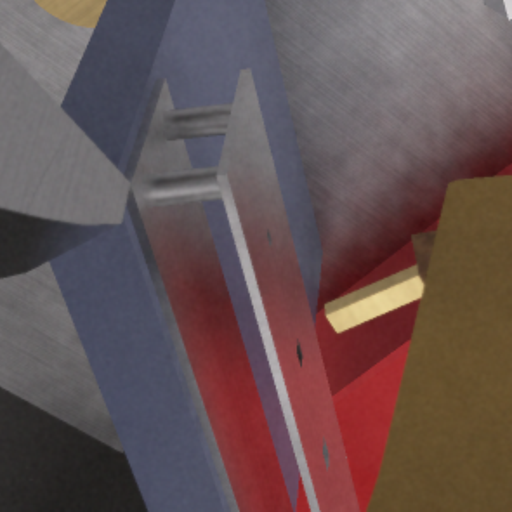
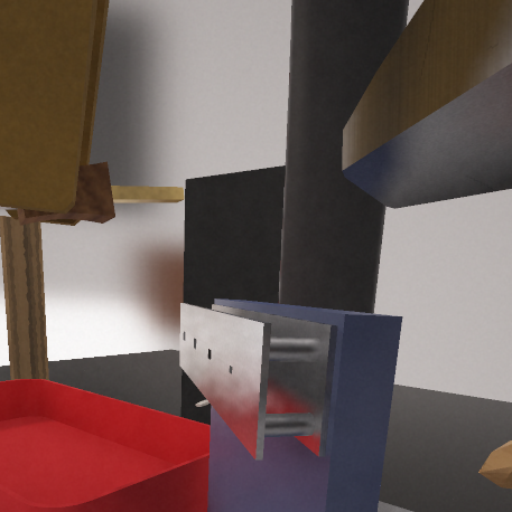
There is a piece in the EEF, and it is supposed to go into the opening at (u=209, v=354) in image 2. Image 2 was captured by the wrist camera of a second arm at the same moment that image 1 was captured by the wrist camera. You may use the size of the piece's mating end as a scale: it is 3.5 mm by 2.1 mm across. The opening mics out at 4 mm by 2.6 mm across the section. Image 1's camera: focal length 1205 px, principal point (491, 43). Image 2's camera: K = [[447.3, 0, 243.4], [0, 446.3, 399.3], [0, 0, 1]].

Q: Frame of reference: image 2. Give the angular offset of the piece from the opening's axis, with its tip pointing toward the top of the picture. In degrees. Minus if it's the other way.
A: 8

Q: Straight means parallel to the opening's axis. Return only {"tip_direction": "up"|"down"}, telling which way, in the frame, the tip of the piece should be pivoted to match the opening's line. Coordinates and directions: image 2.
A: {"tip_direction": "down"}

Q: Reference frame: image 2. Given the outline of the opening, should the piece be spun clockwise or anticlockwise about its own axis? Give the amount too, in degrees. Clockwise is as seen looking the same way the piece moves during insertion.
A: 0 degrees

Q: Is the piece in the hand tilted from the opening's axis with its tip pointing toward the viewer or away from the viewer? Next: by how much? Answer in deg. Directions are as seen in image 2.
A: 16 degrees away

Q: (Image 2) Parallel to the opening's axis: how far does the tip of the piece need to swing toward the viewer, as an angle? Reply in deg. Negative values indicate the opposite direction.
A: 16

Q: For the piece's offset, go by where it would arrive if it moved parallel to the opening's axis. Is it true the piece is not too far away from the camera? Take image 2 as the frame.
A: Yes

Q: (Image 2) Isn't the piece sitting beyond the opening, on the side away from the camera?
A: No

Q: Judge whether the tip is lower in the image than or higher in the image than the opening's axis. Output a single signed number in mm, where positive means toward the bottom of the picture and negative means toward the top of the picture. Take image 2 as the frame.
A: -34.9

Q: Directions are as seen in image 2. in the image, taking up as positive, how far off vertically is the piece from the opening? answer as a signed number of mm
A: +34.9 mm
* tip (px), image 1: (330, 318)
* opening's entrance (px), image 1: (299, 353)
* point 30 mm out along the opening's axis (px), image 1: (471, 335)
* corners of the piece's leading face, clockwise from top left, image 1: (324, 304), (336, 322), (337, 333), (325, 315)
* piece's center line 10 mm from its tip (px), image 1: (401, 288)
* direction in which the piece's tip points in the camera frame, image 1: [-0.91, 0.40, 0.04]
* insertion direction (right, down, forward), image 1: [-0.99, 0.11, 0.01]
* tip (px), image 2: (180, 195)
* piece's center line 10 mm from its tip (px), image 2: (126, 194)
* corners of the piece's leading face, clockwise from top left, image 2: (175, 190), (183, 187), (184, 199), (177, 203)
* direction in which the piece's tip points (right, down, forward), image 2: [0.85, -0.21, 0.48]
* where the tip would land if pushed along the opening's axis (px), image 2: (257, 203)
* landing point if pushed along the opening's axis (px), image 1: (217, 331)

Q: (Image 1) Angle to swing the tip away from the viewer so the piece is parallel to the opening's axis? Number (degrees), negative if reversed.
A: -6

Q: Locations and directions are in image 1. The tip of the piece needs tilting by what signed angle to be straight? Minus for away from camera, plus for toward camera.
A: +6°
